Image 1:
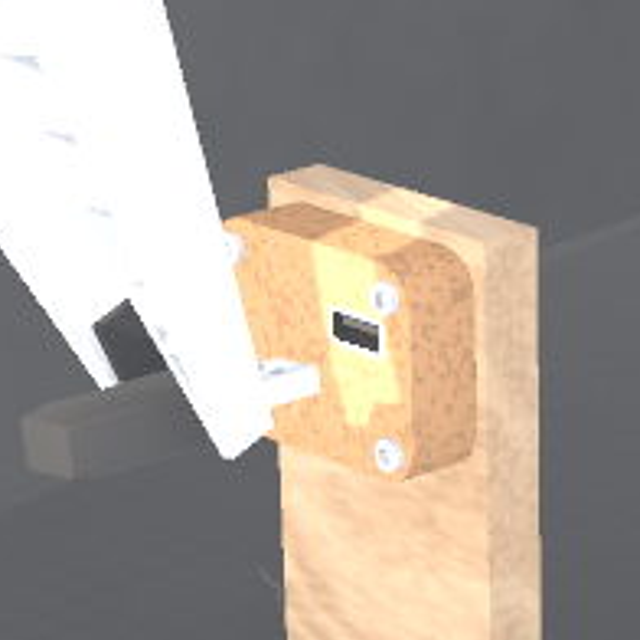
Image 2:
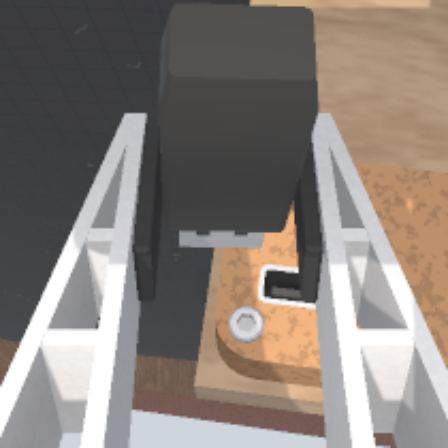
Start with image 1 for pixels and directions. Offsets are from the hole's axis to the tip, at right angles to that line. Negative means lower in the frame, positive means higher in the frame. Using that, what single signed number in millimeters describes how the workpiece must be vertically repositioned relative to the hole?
+4.1 mm

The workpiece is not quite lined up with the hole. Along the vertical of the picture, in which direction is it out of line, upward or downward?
Downward

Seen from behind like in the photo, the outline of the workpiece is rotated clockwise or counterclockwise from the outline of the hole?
counterclockwise

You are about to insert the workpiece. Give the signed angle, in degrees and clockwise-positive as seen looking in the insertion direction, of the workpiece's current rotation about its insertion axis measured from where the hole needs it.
-7°

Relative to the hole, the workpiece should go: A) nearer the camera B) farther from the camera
B

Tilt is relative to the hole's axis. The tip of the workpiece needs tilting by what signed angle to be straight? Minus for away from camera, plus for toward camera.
-3°

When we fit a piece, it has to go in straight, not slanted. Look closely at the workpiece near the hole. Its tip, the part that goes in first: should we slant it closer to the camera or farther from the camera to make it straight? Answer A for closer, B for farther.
B

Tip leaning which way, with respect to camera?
Toward the camera.
